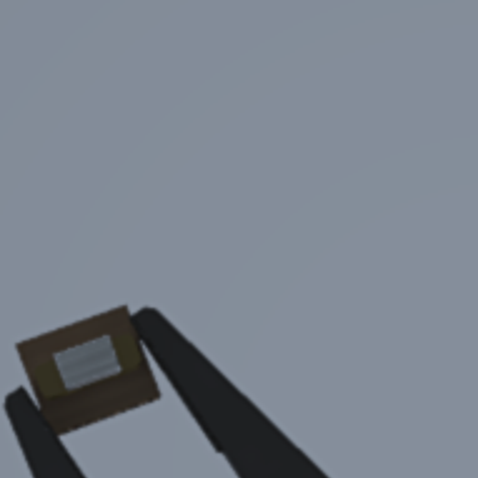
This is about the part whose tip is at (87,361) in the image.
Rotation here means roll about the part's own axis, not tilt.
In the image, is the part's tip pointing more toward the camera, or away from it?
toward
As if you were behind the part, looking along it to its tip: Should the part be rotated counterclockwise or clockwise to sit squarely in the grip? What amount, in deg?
clockwise, 13°
